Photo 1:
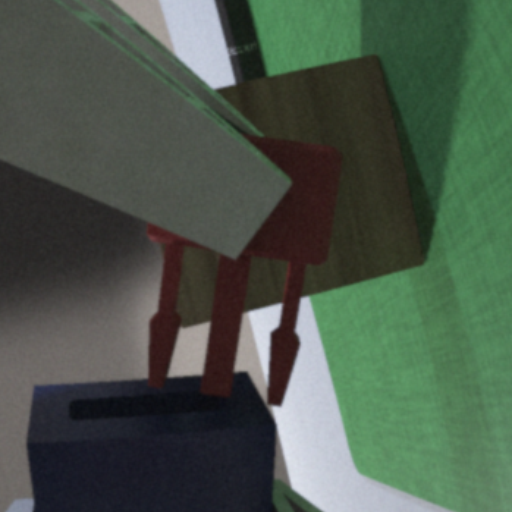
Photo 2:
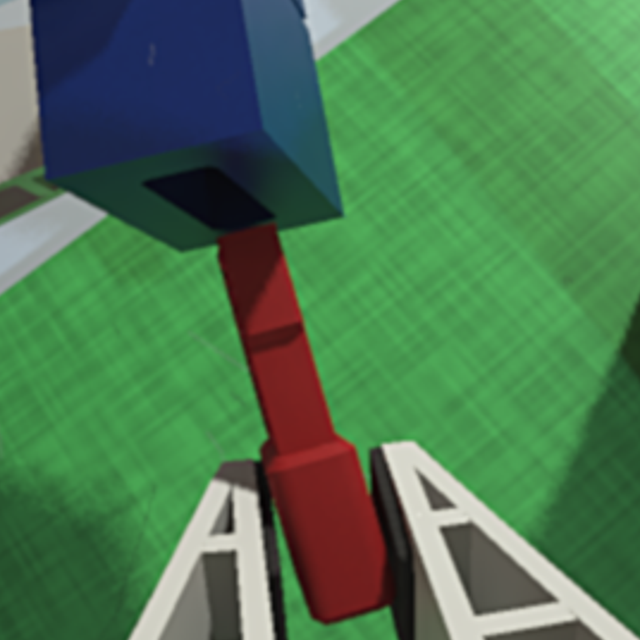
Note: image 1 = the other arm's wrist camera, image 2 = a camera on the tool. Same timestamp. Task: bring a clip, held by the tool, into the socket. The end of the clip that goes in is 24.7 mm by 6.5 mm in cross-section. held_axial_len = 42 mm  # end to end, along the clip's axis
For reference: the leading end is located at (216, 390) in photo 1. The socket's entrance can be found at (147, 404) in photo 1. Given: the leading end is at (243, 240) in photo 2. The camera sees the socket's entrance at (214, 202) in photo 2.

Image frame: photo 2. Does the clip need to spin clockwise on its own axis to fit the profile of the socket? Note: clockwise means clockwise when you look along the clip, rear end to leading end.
No
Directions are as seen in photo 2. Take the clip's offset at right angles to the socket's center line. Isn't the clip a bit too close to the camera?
No
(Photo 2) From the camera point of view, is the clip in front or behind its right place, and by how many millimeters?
Behind, 11.3 mm
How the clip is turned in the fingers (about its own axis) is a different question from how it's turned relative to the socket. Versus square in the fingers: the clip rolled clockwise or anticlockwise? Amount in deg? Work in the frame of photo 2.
Clockwise, 1°
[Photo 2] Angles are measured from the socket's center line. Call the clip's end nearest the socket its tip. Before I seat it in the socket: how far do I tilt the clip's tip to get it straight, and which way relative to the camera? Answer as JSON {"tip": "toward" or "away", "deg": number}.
{"tip": "away", "deg": 8}
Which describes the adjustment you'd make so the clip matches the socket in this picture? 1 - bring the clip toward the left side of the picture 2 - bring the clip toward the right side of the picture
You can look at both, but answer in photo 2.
1
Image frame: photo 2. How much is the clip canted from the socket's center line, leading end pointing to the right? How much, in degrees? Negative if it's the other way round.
-6
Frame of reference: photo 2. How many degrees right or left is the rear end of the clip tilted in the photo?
6° right.
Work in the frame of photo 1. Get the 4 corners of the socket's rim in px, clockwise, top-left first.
(69, 399), (219, 388), (228, 409), (68, 421)
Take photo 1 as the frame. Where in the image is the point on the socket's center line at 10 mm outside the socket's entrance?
(145, 349)
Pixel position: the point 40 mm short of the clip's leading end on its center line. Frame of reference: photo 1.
(250, 148)
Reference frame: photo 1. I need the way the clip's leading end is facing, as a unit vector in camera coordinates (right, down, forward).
[-0.12, 0.98, 0.19]
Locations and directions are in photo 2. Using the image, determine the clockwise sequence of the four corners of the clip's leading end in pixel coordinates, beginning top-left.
(215, 238), (275, 221), (266, 242), (216, 255)
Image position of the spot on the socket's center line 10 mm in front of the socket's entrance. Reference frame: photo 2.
(229, 295)
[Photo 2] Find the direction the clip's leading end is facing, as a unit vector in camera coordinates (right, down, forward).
[-0.27, -0.94, 0.20]
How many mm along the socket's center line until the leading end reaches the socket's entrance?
1.9 mm
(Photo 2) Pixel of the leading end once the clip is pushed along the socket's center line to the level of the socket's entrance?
(240, 224)
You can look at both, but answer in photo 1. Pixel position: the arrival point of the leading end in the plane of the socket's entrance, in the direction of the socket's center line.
(215, 400)
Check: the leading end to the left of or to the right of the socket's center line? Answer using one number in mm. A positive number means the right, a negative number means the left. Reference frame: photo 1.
11.5
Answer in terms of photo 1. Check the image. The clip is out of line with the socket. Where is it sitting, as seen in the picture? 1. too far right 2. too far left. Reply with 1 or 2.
1
